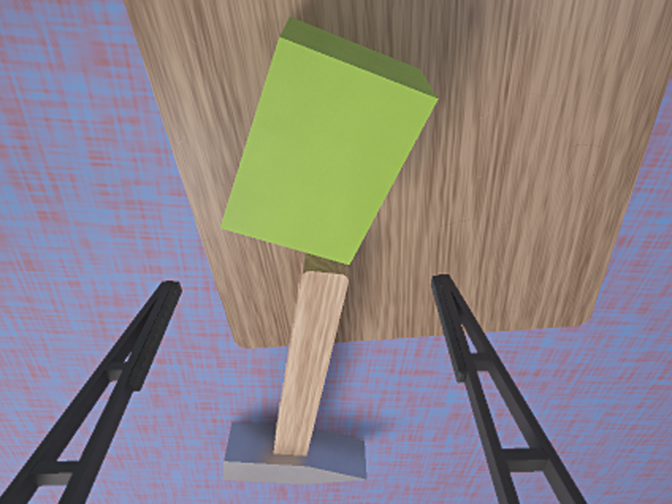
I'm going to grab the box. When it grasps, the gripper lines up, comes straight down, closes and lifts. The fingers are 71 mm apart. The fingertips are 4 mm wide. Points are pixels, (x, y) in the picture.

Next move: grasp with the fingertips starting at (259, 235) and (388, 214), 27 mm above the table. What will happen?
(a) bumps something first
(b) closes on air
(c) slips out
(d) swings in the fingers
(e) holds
c
